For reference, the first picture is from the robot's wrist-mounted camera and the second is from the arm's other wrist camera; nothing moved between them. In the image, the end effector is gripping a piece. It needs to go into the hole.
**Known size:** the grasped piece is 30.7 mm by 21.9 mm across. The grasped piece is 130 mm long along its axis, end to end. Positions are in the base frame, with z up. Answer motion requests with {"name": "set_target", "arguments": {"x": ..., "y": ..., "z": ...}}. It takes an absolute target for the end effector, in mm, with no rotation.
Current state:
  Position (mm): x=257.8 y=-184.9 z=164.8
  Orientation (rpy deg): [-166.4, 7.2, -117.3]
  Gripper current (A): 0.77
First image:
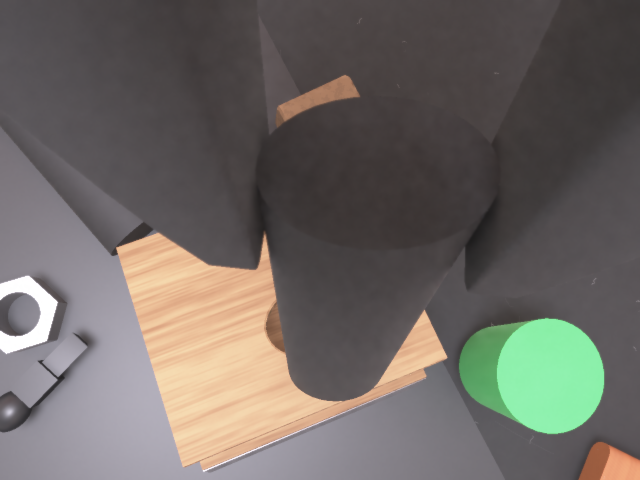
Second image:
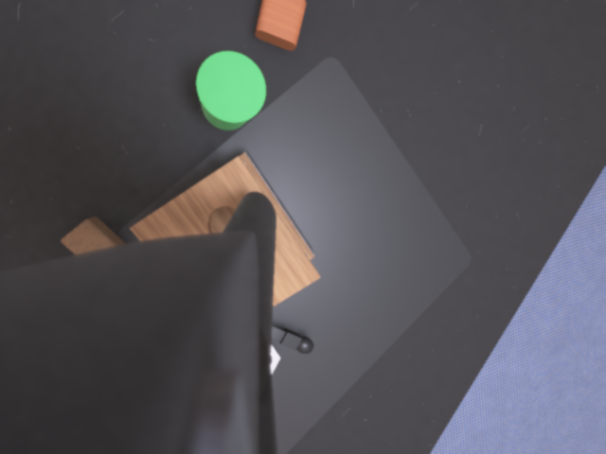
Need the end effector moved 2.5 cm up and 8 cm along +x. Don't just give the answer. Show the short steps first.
Now at x=257.8 y=-184.9 z=164.8
Move by x=80.0 y=0.0 z=25.0
x: 257.8 + 80.0 = 337.8
y: -184.9 + 0.0 = -184.9
z: 164.8 + 25.0 = 189.8
Final answer: {"name": "set_target", "arguments": {"x": 337.8, "y": -184.9, "z": 189.8}}
